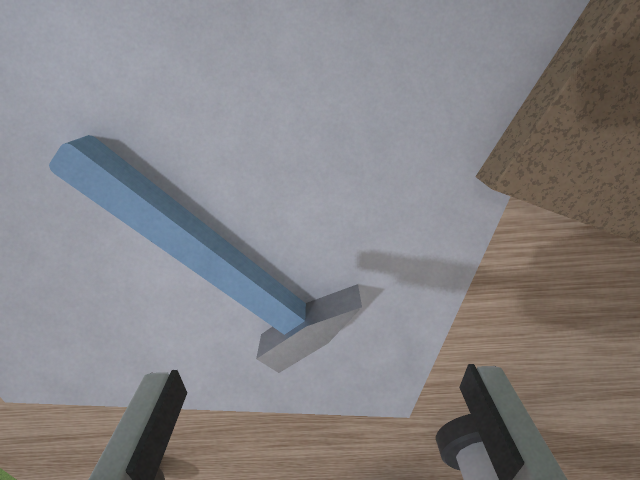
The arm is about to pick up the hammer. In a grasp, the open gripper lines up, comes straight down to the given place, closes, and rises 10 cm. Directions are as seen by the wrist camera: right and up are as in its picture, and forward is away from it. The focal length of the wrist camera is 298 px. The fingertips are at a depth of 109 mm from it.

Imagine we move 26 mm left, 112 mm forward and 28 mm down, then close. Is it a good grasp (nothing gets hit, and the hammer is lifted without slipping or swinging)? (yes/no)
yes

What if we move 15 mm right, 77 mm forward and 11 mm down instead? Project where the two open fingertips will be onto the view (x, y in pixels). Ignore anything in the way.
(263, 340) and (427, 337)

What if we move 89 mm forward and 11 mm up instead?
(244, 301) and (398, 297)

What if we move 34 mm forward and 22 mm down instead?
(215, 393) and (428, 389)

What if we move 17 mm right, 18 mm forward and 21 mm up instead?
(242, 312) and (482, 307)
